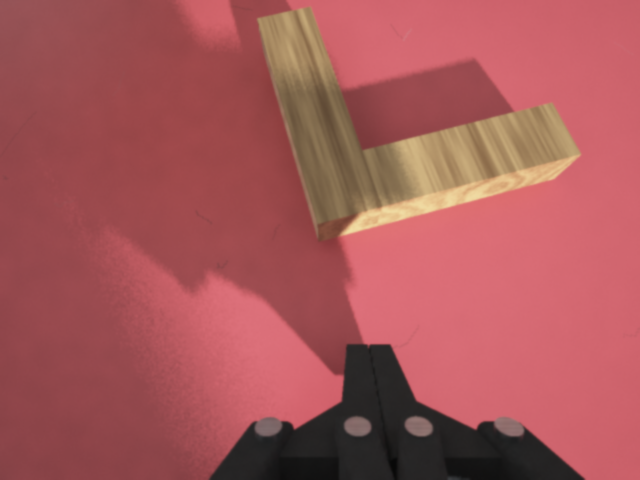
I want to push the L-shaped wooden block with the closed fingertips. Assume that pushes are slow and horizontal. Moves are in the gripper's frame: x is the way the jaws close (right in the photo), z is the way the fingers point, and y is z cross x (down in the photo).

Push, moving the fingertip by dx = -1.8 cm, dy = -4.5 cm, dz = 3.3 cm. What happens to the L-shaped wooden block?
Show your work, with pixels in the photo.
The push goes from (368, 371) to (297, 174).
In the photo, it goes mostly up.
The center of mass is at (377, 138).
The push's line passes left of the center of mass.
Pushing up, left of the center of mass, turns it clockwise.
Answer: It slides, and turns clockwise by about 25° (seen from above).
